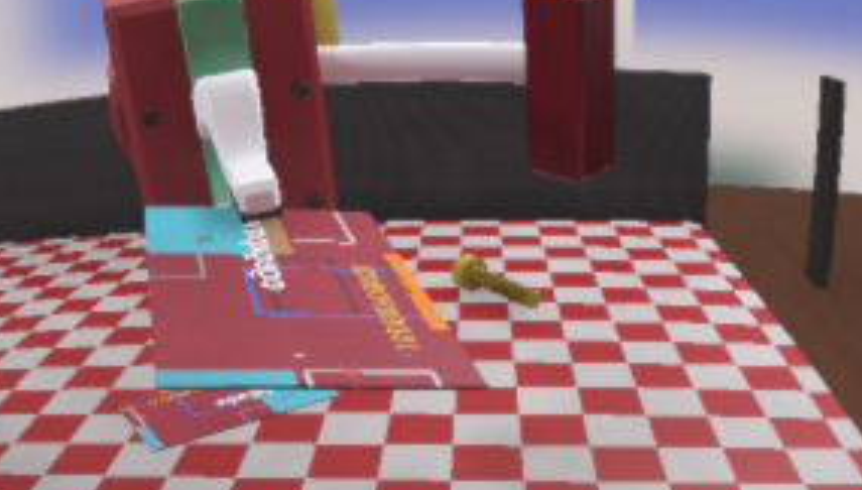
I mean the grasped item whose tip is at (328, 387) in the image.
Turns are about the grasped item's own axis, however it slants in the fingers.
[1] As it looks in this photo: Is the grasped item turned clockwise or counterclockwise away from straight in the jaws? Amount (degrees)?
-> clockwise, 13°
